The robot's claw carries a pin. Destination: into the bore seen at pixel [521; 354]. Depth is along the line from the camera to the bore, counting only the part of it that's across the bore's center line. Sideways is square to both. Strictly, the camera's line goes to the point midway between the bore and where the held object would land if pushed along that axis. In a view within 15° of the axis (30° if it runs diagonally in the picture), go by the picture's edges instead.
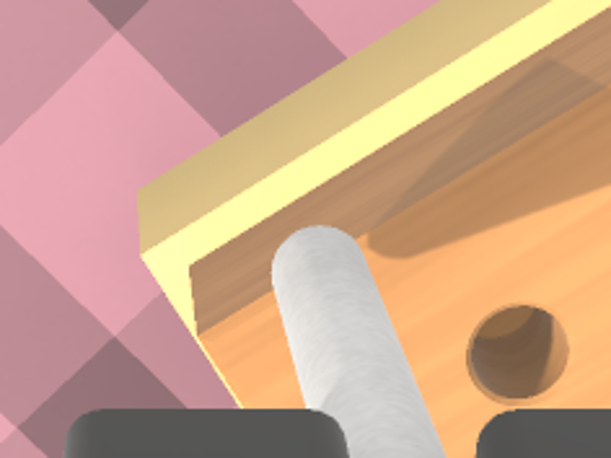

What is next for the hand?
Shift the pin 10.4 mm to the right and 12.8 mm further from the camera. Then guide it straight in.
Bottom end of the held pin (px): (318, 272)
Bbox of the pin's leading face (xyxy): [271, 225, 366, 318]
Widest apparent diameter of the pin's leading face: 96 px
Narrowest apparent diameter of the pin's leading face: 91 px
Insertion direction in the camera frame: [-0.01, -0.40, 0.92]
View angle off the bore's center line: 20.2°
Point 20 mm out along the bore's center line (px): (569, 456)

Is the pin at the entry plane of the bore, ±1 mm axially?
No
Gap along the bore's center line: 6.6 mm
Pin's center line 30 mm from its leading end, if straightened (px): (362, 428)
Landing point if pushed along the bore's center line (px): (311, 244)
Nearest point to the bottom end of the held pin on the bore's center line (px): (536, 385)
